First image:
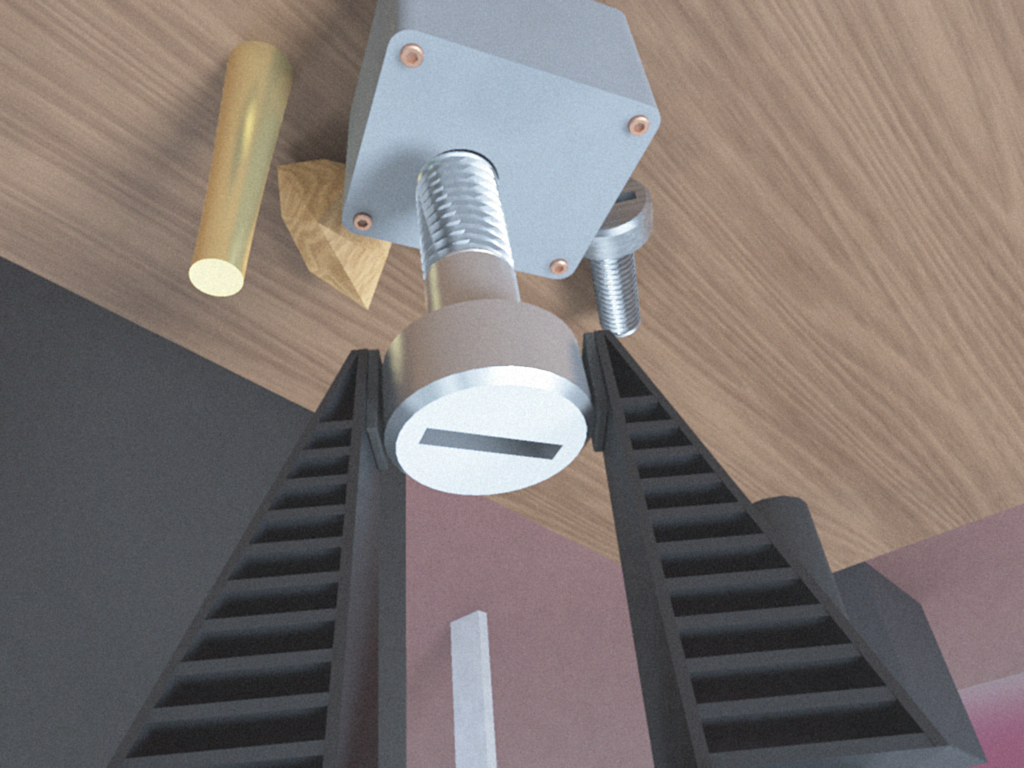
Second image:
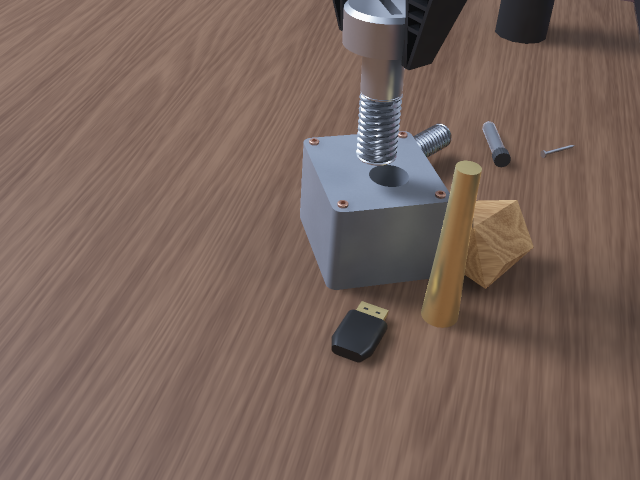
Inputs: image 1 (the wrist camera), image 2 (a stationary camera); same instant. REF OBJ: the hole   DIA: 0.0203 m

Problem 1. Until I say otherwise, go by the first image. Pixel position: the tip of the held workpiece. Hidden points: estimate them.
(456, 184)
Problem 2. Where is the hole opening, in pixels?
(460, 182)
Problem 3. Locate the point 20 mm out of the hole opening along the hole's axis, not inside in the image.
(463, 233)
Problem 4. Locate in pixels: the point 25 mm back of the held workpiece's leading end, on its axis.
(466, 255)
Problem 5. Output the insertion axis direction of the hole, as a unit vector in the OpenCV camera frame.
[-0.08, -0.78, 0.62]
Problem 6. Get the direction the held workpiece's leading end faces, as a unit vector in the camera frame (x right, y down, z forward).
[-0.13, -0.77, 0.62]
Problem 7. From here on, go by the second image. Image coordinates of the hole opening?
(389, 175)
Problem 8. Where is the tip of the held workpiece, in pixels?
(376, 156)
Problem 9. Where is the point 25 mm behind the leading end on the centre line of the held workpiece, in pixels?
(379, 109)
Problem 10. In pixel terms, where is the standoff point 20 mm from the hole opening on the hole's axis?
(393, 141)
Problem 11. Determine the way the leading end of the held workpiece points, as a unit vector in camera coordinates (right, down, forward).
[-0.03, 0.81, 0.58]
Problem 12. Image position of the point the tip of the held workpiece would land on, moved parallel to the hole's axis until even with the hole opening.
(373, 182)
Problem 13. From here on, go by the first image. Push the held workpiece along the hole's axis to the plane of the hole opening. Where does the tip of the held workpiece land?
(454, 146)
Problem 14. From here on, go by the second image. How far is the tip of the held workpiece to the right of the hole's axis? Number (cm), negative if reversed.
-0.7
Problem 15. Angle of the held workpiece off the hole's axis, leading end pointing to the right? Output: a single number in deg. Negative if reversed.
2
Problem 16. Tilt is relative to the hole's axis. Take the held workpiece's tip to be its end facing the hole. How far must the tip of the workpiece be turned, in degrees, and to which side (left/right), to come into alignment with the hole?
2 degrees, left
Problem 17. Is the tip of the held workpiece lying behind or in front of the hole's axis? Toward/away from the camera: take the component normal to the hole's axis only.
In front
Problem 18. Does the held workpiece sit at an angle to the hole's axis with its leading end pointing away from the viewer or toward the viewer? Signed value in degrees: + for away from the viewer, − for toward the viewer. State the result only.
-2
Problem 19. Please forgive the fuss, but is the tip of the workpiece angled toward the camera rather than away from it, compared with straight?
Yes
